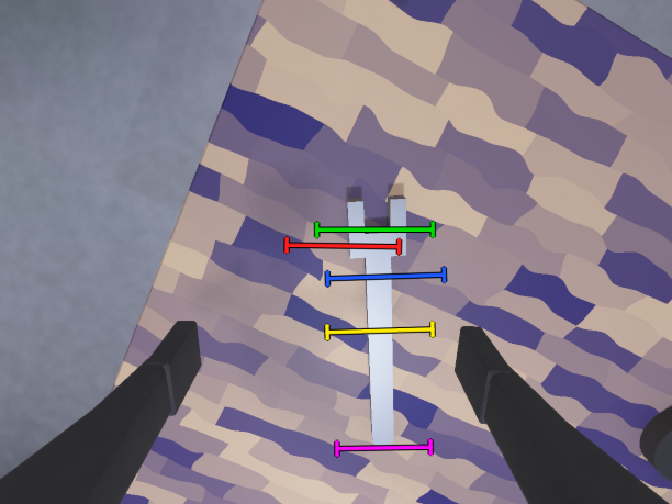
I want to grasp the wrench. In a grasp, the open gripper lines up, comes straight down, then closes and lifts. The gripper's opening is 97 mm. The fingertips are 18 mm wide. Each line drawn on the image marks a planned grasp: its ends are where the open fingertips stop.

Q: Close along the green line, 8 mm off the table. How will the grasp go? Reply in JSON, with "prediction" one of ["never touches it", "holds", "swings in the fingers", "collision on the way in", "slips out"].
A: {"prediction": "swings in the fingers"}
